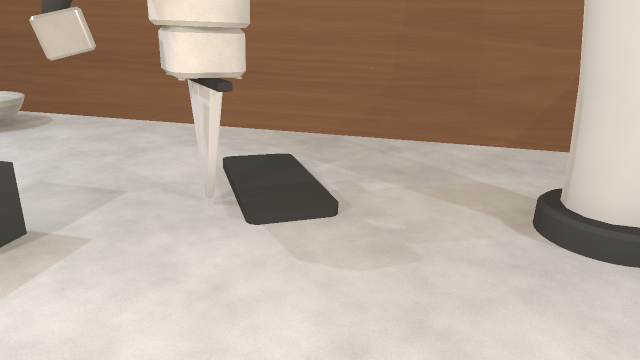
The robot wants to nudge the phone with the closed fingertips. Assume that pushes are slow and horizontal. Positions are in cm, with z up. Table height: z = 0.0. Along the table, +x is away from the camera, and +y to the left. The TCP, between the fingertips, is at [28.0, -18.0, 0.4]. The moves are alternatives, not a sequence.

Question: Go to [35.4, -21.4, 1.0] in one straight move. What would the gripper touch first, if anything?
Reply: The phone

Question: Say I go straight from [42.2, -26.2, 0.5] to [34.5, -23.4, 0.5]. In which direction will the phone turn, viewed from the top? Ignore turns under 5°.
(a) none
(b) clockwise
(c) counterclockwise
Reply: c

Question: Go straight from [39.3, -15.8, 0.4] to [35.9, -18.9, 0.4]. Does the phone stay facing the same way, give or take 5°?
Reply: Yes

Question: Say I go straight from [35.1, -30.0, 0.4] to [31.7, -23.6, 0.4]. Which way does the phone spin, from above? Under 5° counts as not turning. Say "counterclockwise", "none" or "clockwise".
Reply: clockwise

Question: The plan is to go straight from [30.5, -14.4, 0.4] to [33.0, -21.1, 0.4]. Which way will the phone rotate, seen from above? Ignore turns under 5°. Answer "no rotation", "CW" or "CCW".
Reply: CW

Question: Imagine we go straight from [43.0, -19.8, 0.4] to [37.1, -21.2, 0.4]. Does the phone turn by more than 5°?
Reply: No.

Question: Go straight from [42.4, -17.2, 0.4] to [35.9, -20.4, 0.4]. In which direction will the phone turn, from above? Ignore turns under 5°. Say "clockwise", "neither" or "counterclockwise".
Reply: neither

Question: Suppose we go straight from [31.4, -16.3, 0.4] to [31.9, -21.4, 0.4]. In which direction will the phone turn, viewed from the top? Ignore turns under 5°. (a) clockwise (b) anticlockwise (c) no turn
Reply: c
